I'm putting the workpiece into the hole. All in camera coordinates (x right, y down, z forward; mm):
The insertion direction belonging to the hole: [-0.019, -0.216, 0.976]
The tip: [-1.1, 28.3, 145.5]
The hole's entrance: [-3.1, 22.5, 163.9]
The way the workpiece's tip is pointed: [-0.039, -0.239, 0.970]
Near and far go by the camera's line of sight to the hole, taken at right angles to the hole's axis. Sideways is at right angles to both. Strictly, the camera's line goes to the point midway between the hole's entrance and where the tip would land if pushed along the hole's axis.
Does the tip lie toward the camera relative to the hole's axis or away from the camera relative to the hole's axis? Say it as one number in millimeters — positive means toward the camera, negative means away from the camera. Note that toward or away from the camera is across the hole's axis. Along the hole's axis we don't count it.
-1.7
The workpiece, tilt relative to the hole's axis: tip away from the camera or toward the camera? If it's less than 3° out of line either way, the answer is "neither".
neither
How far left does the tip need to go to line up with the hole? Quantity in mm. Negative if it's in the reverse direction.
1.7
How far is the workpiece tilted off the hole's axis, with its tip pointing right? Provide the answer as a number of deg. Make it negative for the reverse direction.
-1
